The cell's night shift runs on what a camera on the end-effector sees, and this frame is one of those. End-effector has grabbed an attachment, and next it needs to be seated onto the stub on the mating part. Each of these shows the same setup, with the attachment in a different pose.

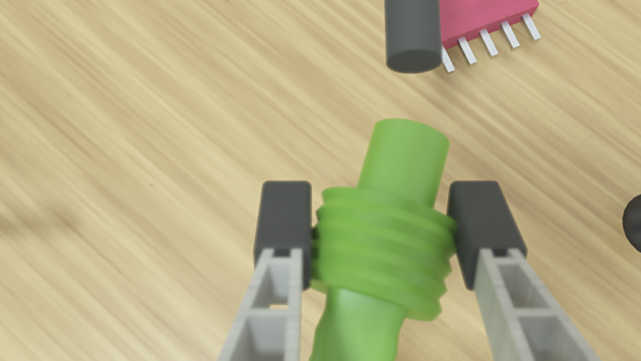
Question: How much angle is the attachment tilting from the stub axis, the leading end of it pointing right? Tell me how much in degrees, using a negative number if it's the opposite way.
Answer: 16
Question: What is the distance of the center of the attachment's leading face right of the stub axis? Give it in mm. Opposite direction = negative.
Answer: -1.0
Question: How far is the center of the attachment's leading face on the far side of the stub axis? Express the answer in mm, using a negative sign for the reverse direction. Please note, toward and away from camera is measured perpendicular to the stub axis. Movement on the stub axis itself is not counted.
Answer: 7.1
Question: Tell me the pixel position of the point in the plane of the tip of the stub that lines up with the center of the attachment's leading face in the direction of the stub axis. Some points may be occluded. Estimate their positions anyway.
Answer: (409, 76)

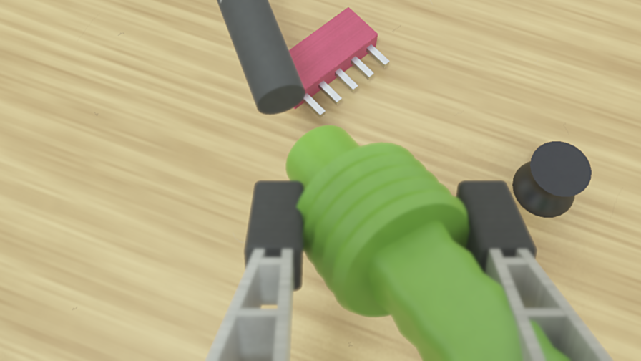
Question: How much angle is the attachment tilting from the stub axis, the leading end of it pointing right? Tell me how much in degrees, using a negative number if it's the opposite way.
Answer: -13
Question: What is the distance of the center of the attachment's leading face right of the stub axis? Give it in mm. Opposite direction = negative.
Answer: 3.0
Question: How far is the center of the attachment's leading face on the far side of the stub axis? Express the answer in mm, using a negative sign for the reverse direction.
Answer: 3.3
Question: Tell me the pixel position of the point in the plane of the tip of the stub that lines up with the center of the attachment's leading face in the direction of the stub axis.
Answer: (296, 101)

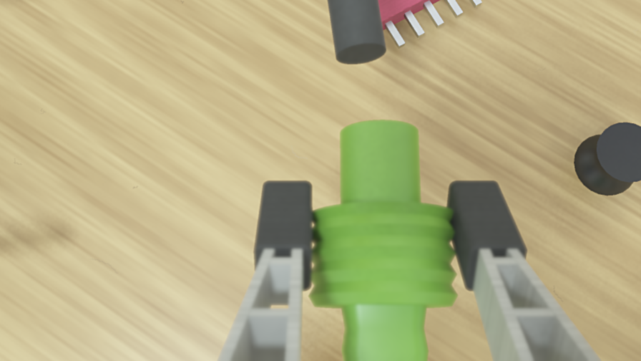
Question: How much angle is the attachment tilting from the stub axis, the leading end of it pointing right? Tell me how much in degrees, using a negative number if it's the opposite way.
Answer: 7
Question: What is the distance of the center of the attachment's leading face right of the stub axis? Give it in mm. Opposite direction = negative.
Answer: 1.2
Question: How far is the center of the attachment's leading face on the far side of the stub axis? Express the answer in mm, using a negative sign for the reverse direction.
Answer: -6.5
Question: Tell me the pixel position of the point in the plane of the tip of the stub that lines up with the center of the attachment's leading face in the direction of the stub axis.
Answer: (364, 41)

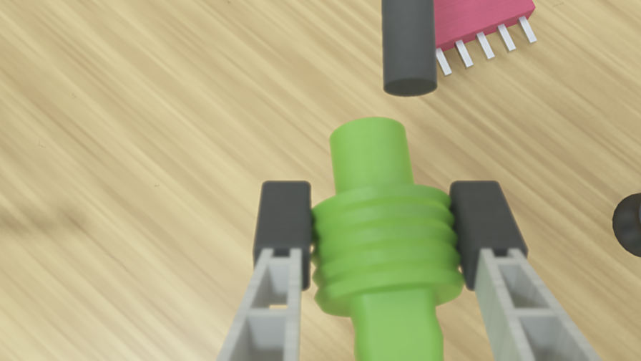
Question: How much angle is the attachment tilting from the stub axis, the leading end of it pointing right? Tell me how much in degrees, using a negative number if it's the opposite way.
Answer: -7
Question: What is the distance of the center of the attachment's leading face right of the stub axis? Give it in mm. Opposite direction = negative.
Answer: -9.2
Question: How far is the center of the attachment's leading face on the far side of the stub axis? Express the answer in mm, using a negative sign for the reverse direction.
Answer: 1.1
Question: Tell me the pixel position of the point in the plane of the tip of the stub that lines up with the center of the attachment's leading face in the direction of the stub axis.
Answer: (366, 91)

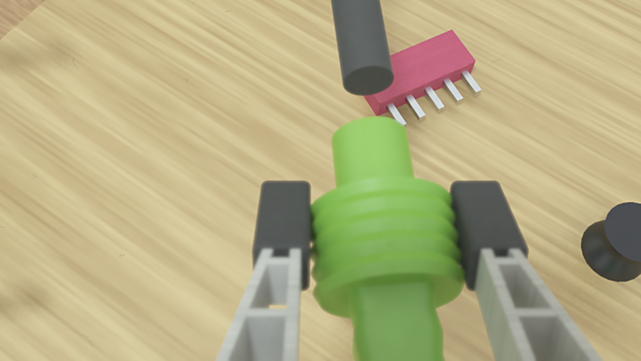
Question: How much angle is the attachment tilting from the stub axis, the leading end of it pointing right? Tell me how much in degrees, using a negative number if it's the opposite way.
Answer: 1
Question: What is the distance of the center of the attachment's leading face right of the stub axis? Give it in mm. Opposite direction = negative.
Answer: -1.8
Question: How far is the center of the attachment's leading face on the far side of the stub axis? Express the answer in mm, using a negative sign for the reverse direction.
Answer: 0.6
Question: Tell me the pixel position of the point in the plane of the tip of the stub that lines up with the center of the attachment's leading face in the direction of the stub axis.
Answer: (360, 84)

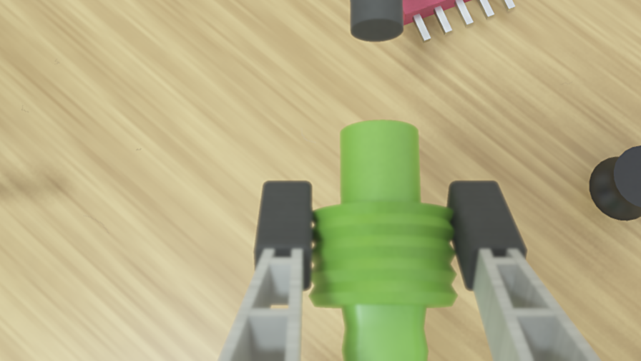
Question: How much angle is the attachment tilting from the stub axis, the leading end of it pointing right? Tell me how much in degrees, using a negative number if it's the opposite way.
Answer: 0
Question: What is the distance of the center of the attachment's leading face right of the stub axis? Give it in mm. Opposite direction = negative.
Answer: 0.0
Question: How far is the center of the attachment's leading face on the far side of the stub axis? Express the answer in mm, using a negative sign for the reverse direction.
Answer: 0.0
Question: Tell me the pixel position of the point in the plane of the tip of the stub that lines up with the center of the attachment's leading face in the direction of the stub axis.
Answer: (376, 30)

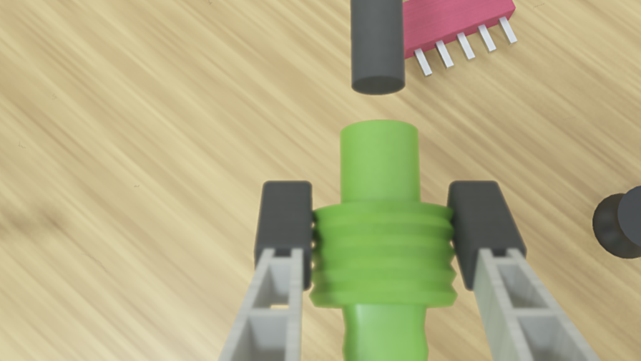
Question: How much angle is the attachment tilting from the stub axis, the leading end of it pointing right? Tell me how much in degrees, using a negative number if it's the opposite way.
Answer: 0
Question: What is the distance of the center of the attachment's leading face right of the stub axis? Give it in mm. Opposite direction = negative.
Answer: -0.1
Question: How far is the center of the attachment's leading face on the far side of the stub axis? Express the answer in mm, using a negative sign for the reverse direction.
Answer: -0.2
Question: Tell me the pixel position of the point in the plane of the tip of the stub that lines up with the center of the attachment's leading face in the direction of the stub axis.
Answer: (377, 85)

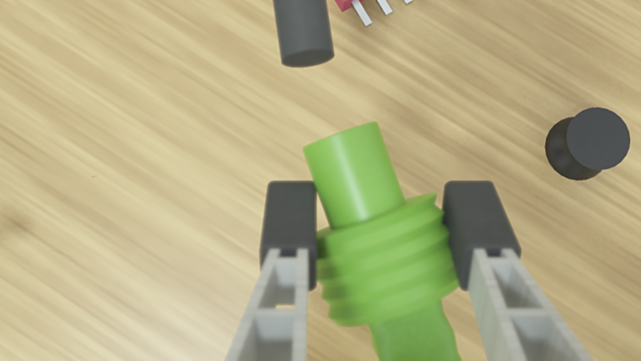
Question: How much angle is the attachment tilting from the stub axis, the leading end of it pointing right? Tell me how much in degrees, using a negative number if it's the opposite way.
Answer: -11
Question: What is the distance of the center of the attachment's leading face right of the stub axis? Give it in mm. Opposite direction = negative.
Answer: 4.1
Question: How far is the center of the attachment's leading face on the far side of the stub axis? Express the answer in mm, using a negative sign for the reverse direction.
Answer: -3.5
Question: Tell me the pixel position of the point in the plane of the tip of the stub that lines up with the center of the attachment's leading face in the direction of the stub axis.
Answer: (326, 50)
